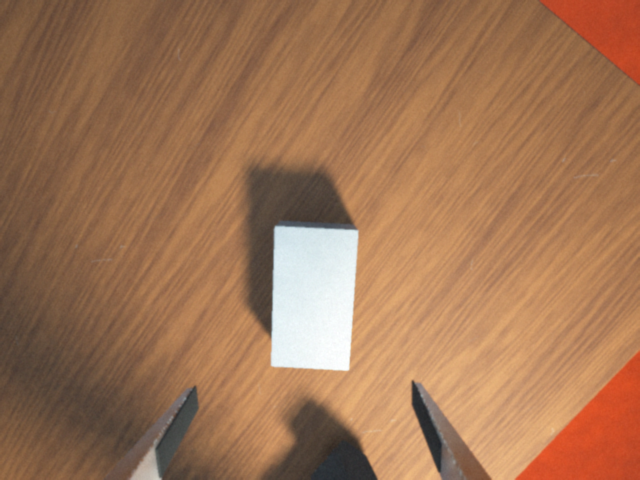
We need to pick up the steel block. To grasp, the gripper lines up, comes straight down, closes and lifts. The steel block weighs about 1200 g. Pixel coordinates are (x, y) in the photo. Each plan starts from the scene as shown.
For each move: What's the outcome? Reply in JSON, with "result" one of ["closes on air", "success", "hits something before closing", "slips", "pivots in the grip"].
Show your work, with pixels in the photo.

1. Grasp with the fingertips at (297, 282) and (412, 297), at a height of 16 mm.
Way in: a finger hits the steel block at (294, 294).
Answer: {"result": "hits something before closing"}

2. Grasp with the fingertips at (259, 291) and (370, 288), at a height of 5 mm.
Way in: clear.
The fingers overlap it by 23 mm from their tips.
Width at the pads: 54 mm
Once gripped, the pads press on it about 5° from head-on.
Weight: about 1200 g
Center of mass: (313, 293), 1 mm horizontally from the middle of where it's gripped
The pads can hold that.
Answer: {"result": "success"}

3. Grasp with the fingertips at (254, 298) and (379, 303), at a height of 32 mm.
Way in: clear.
Between the pads: nothing. They close 4 mm short of it.
Answer: {"result": "closes on air"}

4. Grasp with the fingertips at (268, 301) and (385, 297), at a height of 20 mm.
Way in: clear.
The fingers overlap it by 8 mm from their tips.
Width at the pads: 54 mm
Once gripped, the pads press on it head-on.
Weight: about 1200 g
Center of mass: (313, 293), 2 mm horizontally from the middle of where it's gripped
The pads can hold that.
Answer: {"result": "success"}

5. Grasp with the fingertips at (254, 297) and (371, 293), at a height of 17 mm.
Way in: clear.
The fingers overlap it by 11 mm from their tips.
Width at the pads: 54 mm
Once gripped, the pads press on it about 5° from head-on.
Weight: about 1200 g
Center of mass: (313, 293), 0 mm horizontally from the middle of where it's gripped
The pads can hold that.
Answer: {"result": "success"}
